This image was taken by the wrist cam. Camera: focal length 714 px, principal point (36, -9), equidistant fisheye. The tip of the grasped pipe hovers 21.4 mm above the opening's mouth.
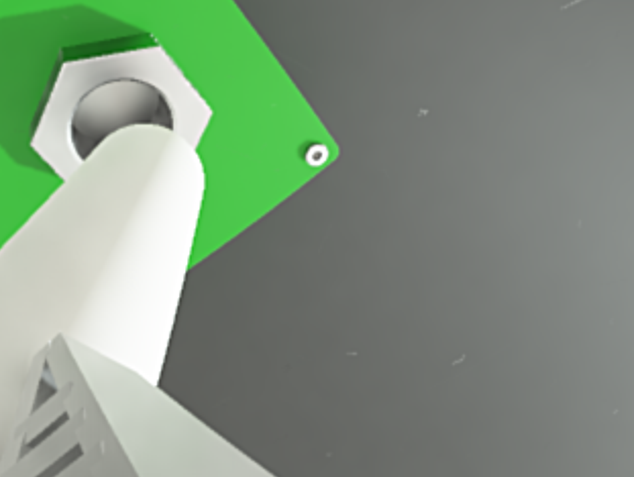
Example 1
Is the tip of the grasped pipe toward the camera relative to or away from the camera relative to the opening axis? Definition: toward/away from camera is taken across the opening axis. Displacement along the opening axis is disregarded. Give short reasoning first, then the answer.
Tip at (144, 181), opening at (122, 130)
Gap along the axis ≈ 21.4 mm
Pushed straight in, it lands at (128, 133)
Its miss has a component of 4.8 px away from the camera
Scale that way ≈ 4.18 px/mm
Offset = 4.8 / 4.18 = 1.1 mm
Answer: Away
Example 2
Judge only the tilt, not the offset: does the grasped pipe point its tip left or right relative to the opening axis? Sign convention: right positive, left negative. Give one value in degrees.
+12
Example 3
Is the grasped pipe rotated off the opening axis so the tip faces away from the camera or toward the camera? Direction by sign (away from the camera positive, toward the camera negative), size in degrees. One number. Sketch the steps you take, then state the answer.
Tip at (144, 181)
50 mm back along its center line: (87, 288)
If it were straight, that would be at (205, 361)
The difference has a component of 87.4 px toward the camera
At about 5.87 px/mm, that's 87.4 / 5.87 = 14.9 mm
Its back end leans asin(14.9 / 50) = 17° that way, so its tip points away from the camera
Answer: +17
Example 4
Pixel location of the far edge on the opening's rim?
(137, 173)
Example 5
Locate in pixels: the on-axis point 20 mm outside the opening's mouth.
(136, 174)
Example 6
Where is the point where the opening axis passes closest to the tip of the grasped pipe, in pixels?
(138, 177)
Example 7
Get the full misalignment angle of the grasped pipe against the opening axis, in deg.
22
